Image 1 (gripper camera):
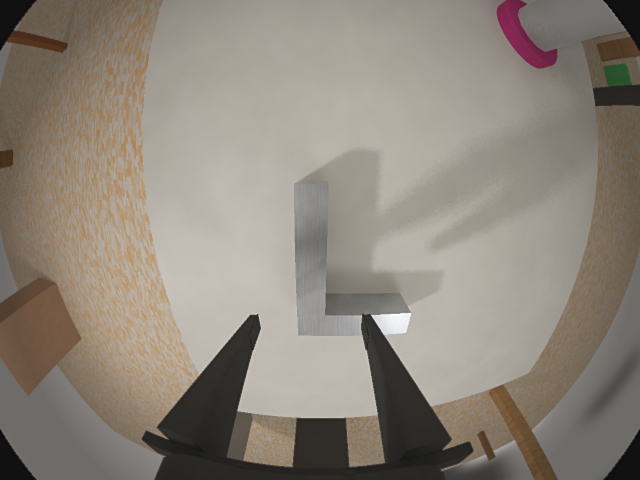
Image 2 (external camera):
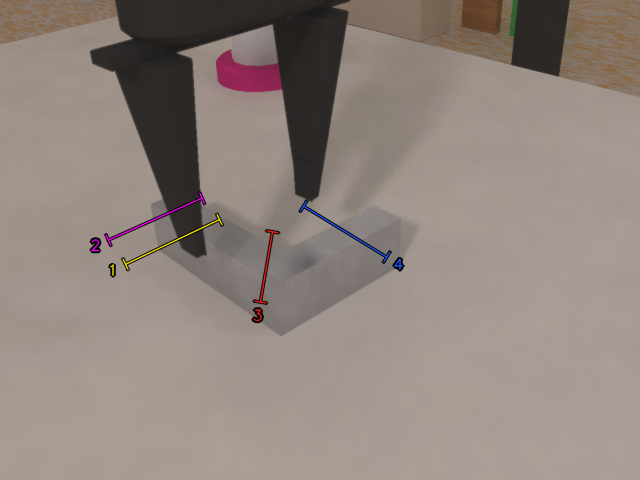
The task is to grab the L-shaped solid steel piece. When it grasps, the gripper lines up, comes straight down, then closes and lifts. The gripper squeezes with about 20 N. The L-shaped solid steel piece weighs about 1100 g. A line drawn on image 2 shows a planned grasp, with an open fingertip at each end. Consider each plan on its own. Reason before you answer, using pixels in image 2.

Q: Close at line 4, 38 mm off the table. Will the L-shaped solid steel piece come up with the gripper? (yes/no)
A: Open fingertips: (303, 206) and (386, 257)
Way in: clear.
Between the pads: nothing. They close 5 mm short of it.
Answer: no

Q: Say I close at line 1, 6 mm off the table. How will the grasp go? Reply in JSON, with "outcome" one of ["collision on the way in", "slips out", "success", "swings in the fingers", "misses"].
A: Open fingertips: (125, 264) and (219, 219)
Way in: clear.
The fingers overlap it by 28 mm from their tips.
Width at the pads: 21 mm
Once gripped, the pads press on it head-on.
Weight: about 1100 g
Center of mass: (269, 258), 76 mm horizontally from the middle of where it's gripped
That's more twist than the pads can resist.
Answer: {"outcome": "swings in the fingers"}
